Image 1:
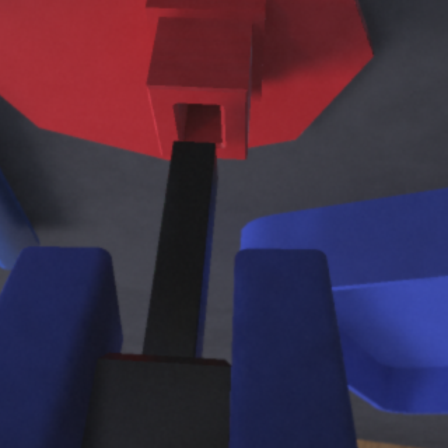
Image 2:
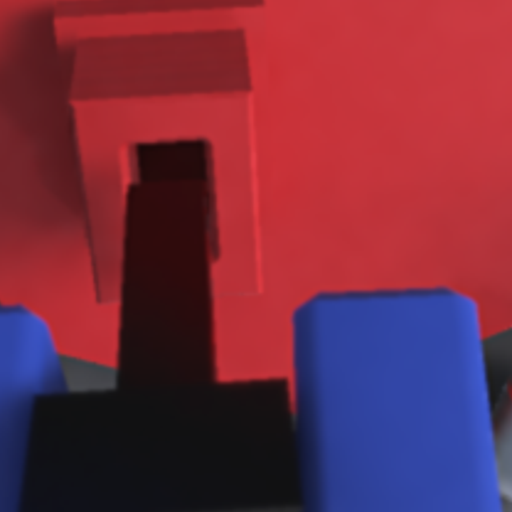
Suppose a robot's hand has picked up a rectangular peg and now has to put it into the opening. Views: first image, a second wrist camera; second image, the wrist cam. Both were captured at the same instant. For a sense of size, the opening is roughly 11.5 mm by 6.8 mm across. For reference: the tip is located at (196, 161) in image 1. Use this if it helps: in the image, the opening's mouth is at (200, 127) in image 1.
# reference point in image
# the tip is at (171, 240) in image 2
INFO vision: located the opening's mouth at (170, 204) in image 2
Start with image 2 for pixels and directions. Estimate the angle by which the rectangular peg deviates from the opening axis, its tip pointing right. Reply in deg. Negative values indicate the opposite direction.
0
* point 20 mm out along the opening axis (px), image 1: (187, 241)
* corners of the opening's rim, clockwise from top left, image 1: (176, 105), (220, 107), (222, 146), (182, 144)
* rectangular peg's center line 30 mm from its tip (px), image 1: (173, 362)
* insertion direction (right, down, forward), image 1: [0.06, -0.82, 0.57]
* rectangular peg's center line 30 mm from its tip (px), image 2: (171, 465)
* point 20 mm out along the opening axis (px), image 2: (171, 329)
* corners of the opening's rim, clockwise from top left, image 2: (125, 147), (204, 142), (213, 258), (138, 263)
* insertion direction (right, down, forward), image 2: [-0.07, -0.59, 0.81]
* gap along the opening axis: 6 mm
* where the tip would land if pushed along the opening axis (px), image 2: (170, 204)
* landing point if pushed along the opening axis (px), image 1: (200, 127)
